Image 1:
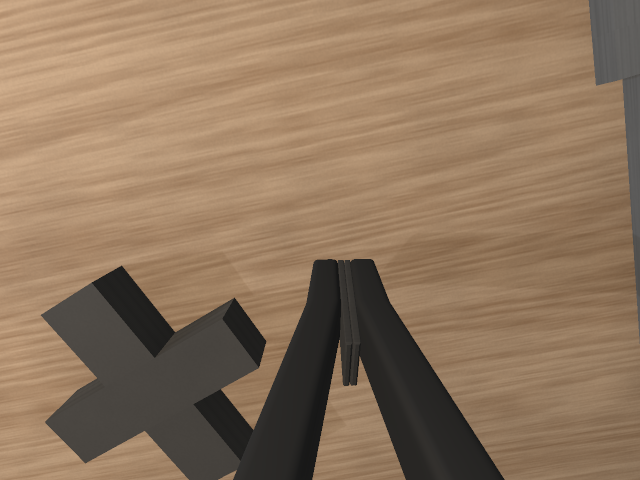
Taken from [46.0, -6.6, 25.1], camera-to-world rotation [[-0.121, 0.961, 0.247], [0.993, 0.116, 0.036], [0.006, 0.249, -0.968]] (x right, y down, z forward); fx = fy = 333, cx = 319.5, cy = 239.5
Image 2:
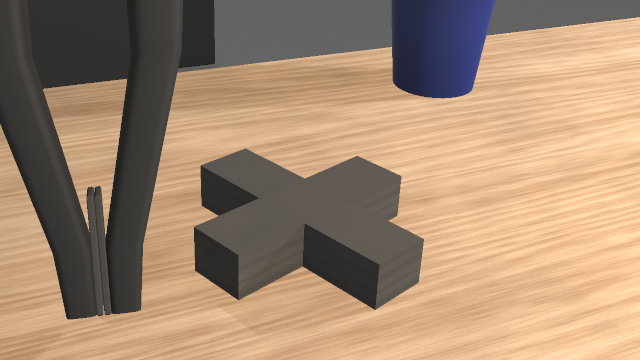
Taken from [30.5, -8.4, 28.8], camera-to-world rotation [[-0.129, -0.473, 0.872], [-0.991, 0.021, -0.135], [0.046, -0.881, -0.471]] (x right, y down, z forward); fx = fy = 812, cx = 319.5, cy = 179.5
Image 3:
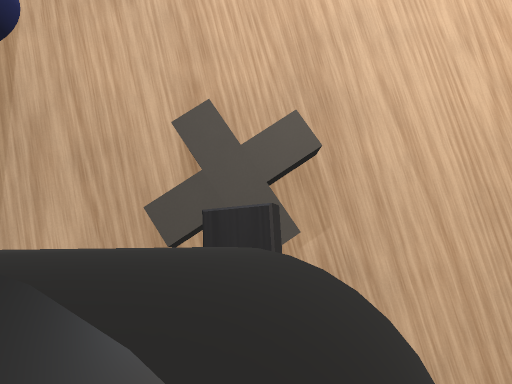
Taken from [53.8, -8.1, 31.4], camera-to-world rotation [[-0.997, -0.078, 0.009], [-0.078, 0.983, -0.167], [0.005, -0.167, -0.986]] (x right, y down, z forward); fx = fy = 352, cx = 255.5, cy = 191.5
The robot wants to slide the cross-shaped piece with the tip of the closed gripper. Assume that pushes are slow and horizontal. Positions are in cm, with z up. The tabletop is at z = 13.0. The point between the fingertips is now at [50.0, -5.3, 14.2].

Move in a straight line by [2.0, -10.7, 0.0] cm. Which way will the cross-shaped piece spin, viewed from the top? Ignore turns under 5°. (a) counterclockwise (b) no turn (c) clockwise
a

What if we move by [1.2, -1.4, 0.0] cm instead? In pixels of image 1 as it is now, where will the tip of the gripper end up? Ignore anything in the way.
[298, 308]
